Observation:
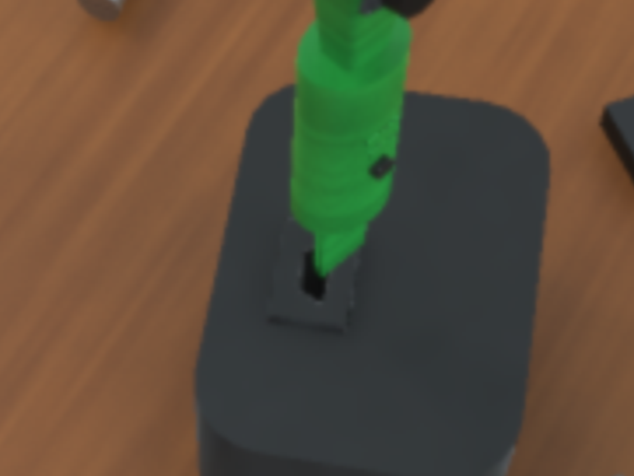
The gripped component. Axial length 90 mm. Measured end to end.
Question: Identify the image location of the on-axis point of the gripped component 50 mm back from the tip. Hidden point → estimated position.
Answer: [354, 40]
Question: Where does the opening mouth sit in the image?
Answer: [315, 270]
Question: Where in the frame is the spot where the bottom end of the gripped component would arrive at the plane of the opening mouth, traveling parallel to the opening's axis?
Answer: [332, 285]
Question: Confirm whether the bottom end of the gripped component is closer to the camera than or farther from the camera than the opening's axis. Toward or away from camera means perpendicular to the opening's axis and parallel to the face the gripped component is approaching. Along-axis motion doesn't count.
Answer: Closer
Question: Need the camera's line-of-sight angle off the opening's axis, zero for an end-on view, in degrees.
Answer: 31 degrees
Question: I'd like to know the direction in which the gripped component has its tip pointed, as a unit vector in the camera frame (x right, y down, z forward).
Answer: [0.02, 0.46, 0.89]
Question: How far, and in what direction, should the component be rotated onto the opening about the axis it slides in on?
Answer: 37 degrees counterclockwise
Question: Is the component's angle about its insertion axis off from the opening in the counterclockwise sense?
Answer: No.
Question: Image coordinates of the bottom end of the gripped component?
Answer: [335, 254]
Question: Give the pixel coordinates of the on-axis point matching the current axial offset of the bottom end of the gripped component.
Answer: [317, 238]
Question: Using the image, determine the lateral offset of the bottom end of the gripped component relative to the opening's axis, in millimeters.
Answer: 3.8 mm
